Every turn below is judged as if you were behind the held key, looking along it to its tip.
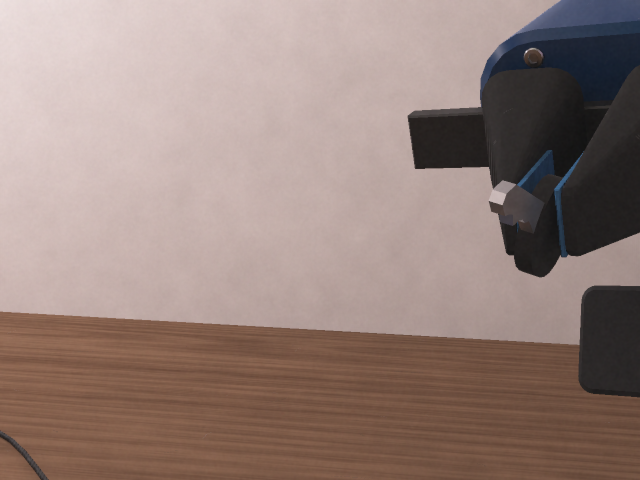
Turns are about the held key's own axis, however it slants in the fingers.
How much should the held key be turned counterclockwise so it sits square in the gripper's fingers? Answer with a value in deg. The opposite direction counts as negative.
-17

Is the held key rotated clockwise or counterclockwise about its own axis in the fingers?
counterclockwise
